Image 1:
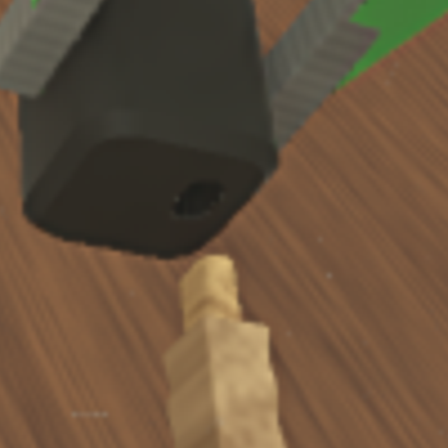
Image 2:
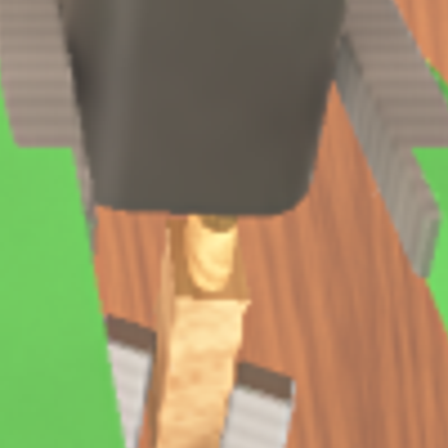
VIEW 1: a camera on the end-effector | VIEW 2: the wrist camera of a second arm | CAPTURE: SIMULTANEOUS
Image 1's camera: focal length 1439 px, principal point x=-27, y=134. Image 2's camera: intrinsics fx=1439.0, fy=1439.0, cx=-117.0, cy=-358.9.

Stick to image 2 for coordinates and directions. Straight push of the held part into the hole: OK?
Yes. It's lined up and straight, so push it straight in.

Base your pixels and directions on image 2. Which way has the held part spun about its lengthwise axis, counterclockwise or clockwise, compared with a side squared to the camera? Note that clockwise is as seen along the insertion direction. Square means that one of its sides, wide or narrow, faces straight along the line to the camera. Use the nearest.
Clockwise

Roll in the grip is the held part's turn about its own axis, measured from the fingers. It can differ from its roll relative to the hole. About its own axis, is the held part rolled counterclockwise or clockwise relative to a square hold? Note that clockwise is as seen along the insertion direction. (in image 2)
Clockwise
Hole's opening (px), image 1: x=197, y=200
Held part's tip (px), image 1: x=205, y=272
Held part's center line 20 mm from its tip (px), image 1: x=223, y=413
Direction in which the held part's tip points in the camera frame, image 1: [-0.01, -0.80, 0.59]
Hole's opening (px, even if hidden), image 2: x=225, y=140
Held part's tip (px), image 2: x=215, y=204
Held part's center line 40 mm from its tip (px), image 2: x=184, y=402
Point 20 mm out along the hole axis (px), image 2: x=208, y=251
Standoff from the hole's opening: 11 mm
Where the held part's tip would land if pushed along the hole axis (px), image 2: x=225, y=140
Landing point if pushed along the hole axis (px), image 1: x=197, y=200
